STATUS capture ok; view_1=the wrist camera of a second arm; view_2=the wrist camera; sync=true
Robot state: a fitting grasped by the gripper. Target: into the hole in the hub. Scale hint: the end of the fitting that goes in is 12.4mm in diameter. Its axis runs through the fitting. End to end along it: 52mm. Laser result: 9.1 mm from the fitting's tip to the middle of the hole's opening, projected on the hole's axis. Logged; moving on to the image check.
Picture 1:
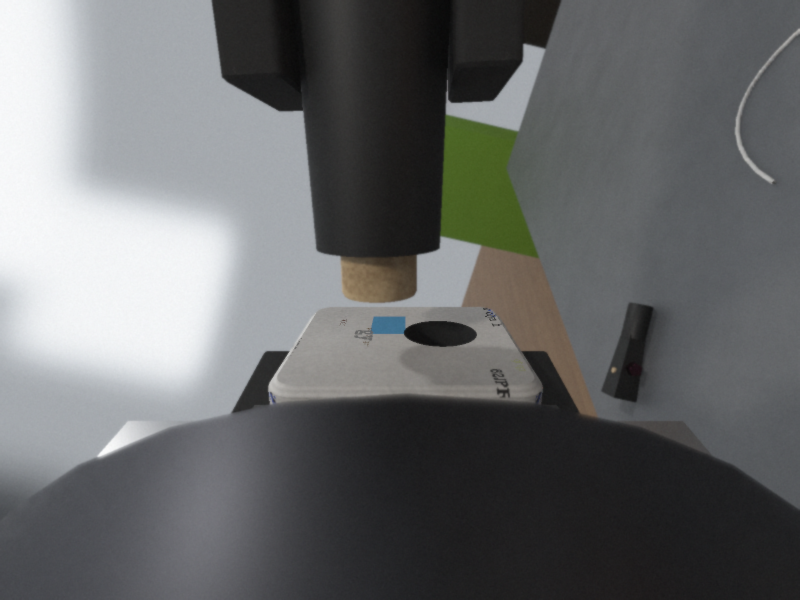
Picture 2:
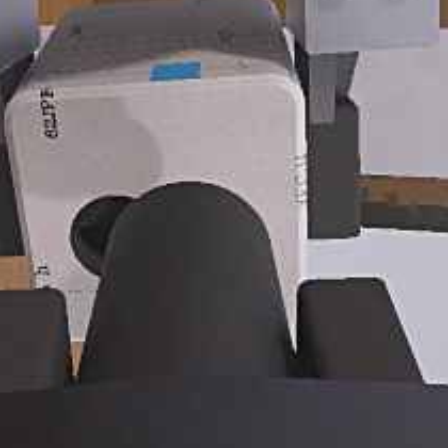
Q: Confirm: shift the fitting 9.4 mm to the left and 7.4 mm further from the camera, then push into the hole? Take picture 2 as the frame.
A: Yes. It's already straight, so go ahead.
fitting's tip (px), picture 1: (379, 293)
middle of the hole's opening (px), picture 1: (440, 332)
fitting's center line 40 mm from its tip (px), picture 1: (372, 16)
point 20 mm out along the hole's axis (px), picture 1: (443, 223)
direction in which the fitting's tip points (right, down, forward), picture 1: [0.01, 0.96, 0.29]
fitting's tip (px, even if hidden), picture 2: (189, 227)
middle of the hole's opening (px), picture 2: (117, 238)
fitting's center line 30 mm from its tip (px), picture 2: (188, 362)
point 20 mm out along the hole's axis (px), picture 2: (103, 311)
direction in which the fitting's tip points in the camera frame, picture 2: [0.03, -0.46, 0.89]
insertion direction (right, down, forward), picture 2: [0.04, -0.44, 0.90]
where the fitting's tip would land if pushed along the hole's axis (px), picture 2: (190, 198)
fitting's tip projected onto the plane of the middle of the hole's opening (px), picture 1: (380, 343)
